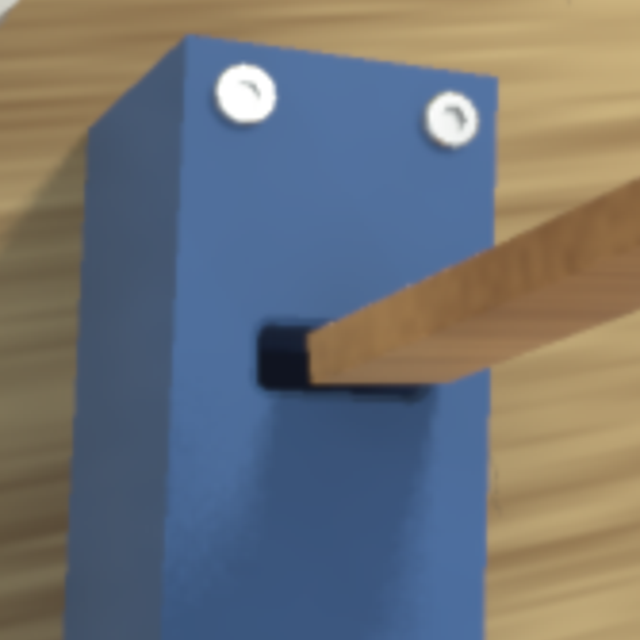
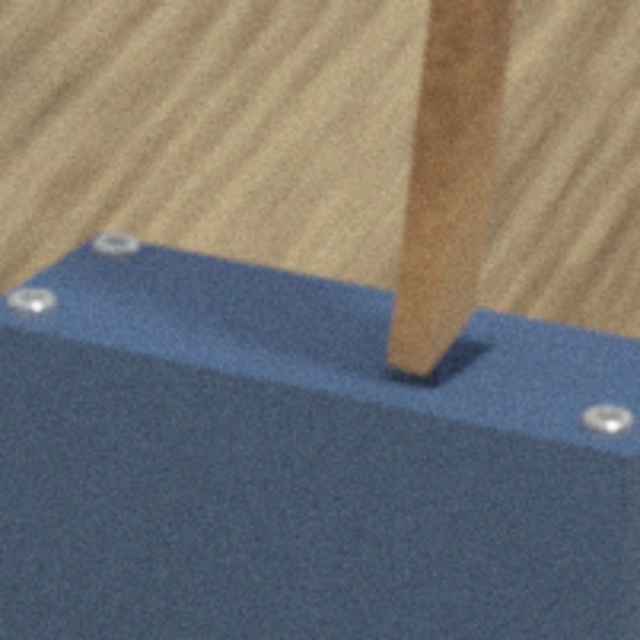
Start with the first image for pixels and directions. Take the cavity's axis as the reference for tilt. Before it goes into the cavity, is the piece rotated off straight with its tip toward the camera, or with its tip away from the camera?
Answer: It's rotated with its tip toward the camera.
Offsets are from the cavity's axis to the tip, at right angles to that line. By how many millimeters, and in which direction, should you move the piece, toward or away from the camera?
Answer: 3 mm toward the camera
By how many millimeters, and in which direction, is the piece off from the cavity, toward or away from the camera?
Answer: 3 mm away from the camera
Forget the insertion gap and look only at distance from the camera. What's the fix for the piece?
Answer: Move it toward the camera.
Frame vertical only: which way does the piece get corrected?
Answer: Toward the top
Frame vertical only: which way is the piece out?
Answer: Toward the bottom
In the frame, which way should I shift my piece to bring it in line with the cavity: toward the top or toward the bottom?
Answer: top
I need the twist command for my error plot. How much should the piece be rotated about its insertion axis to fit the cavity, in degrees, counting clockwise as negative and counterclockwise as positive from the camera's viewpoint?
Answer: -4°
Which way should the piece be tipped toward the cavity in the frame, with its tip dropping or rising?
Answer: rising
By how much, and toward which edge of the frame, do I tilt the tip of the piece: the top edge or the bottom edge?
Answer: 6° toward the top edge
